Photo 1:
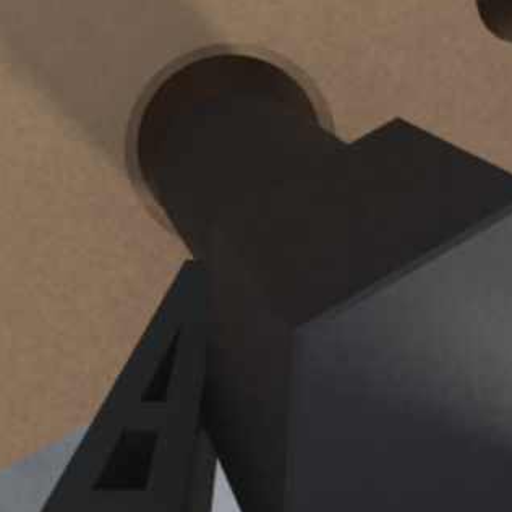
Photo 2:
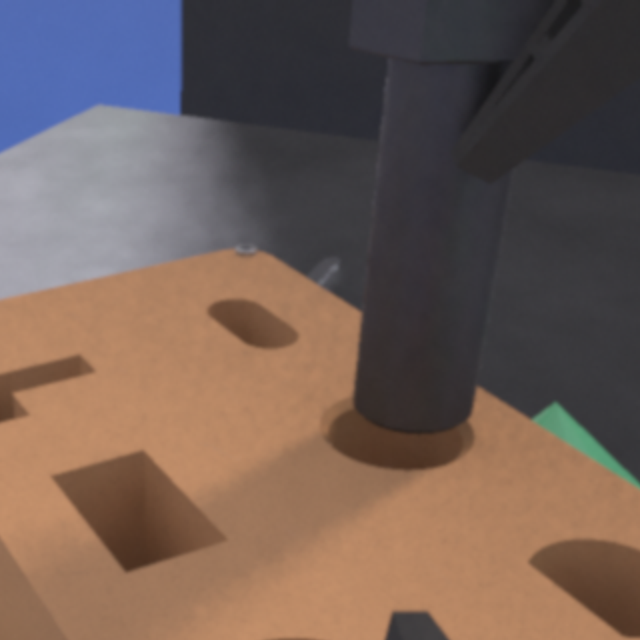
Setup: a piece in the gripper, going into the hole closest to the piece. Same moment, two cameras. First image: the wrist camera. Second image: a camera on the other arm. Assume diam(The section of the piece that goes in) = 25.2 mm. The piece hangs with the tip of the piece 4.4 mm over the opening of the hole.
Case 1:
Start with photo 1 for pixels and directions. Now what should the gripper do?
Swing the piece's tail end 4 degrees left, pivoting on its tip. Shift the piece 2.7 mm up in the image. Then slide it straight in.
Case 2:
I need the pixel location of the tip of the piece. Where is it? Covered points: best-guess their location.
(237, 171)
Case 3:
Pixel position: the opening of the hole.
(232, 148)
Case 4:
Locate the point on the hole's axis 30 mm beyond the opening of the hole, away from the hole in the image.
(260, 189)
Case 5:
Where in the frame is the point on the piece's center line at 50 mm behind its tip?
(322, 256)
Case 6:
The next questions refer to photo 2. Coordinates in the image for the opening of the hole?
(396, 429)
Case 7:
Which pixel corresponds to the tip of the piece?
(411, 411)
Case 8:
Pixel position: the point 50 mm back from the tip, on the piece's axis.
(443, 175)
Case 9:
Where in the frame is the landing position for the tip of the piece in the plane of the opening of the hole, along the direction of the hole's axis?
(408, 428)
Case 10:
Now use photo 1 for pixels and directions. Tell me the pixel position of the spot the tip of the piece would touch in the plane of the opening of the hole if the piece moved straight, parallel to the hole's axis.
(234, 165)
